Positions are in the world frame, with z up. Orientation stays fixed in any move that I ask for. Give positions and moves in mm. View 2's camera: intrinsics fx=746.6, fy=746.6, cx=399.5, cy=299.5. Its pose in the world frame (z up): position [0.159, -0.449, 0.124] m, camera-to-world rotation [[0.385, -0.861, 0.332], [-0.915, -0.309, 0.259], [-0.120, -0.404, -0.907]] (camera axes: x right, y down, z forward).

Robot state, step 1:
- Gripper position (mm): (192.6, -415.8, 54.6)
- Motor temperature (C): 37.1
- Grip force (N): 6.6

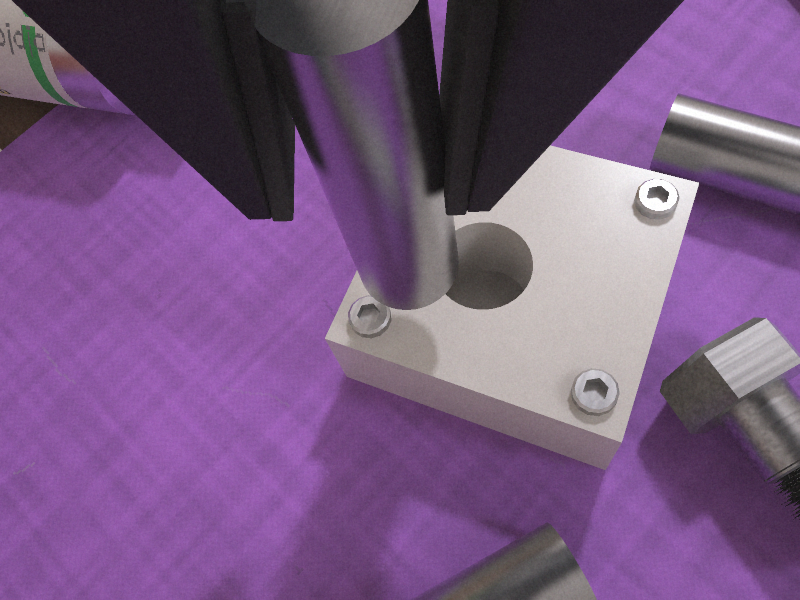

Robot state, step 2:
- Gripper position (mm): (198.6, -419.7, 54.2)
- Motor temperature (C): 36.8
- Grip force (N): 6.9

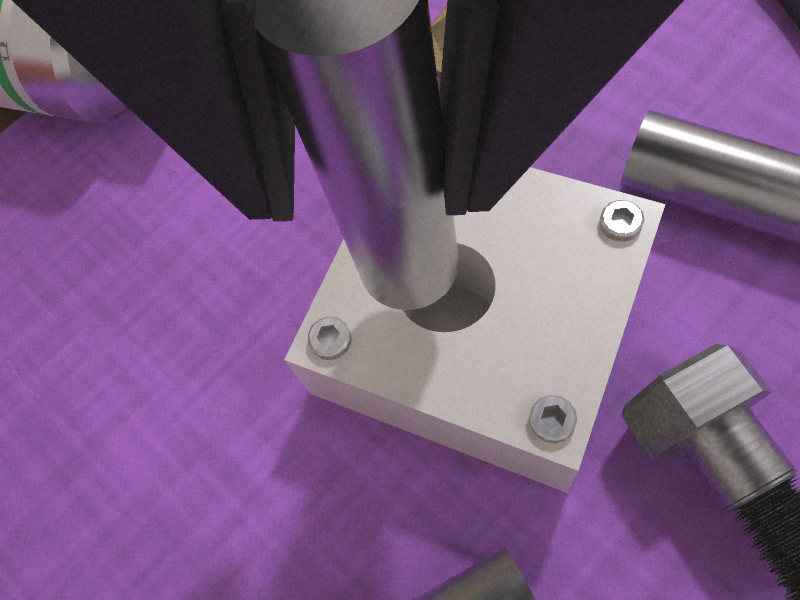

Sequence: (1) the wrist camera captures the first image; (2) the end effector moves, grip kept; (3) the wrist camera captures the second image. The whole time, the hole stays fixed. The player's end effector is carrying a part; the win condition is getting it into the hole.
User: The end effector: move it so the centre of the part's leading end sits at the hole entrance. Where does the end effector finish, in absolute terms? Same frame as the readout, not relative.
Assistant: (201.8, -423.3, 42.6)
